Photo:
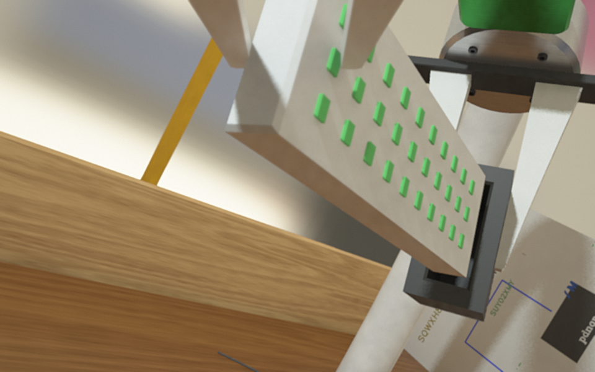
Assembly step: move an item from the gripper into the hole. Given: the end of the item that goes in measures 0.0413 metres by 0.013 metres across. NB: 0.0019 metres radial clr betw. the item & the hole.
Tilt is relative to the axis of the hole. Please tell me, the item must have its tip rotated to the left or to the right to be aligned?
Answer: To the left.

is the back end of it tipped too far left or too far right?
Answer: left

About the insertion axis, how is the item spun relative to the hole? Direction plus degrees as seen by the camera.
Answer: CCW 2.2°

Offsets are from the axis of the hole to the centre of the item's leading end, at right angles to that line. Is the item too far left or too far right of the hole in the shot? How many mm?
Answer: Right, 1.2 mm

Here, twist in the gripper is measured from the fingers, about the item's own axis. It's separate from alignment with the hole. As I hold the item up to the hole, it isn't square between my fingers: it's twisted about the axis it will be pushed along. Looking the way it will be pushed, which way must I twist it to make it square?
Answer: Counterclockwise

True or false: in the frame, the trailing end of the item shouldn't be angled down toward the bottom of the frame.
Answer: False

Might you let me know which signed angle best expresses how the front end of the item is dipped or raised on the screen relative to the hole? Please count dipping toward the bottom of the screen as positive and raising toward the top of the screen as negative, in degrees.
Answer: +4.2°

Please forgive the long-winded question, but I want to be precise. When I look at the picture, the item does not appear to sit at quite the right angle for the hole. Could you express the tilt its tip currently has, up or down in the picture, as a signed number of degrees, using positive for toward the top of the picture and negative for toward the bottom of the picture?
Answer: -4.2°
